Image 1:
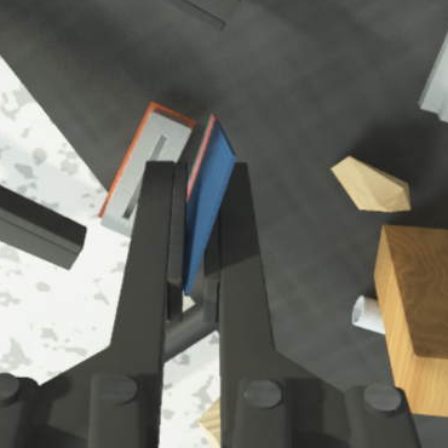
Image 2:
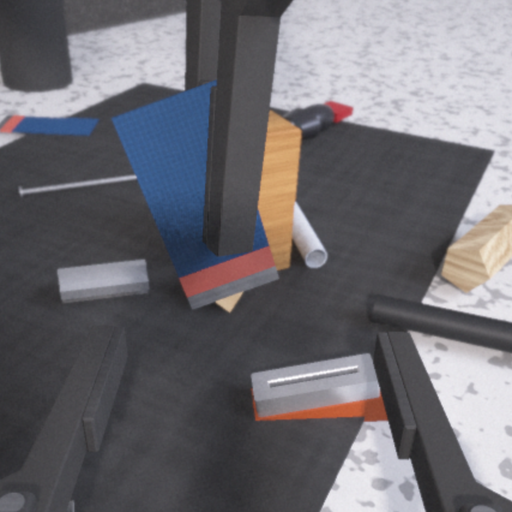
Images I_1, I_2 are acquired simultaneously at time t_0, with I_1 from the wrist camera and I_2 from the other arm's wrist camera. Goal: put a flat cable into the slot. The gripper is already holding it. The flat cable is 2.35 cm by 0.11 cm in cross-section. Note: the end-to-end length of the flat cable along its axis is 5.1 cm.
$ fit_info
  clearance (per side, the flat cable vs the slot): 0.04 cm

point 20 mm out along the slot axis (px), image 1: [138, 205]
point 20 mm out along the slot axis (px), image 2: [306, 319]
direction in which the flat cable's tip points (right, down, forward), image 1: [-0.02, -0.18, 0.98]
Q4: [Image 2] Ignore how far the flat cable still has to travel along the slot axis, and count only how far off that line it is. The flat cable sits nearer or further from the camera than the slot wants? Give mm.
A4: Further, 6.6 mm.
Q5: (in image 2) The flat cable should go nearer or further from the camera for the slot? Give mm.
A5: Nearer, 6.6 mm.
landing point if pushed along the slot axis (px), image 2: [250, 369]
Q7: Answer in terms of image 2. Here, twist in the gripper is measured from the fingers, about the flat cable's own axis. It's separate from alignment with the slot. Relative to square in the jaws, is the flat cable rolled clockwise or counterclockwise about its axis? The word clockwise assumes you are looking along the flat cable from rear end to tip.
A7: clockwise
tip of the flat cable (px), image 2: [235, 293]
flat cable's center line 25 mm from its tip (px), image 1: [202, 189]
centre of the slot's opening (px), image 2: [313, 376]
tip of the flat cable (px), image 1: [196, 164]
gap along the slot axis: 26.8 mm
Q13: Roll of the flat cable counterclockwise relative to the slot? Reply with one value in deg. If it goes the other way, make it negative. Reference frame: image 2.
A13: 6.5
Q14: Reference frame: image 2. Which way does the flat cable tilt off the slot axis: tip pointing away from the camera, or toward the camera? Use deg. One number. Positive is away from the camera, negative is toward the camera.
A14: 0.6
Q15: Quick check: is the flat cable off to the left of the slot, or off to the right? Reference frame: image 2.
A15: It's off to the left.
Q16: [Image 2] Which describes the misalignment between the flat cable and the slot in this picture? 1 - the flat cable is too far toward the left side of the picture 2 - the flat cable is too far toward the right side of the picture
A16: 1
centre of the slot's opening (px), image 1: [144, 178]
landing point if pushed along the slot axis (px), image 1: [197, 132]
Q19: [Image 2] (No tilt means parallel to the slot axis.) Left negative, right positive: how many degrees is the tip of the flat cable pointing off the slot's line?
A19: 7.1°
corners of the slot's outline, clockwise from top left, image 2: [268, 381], [357, 366], [358, 371], [269, 386]
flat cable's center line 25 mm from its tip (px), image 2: [205, 208]
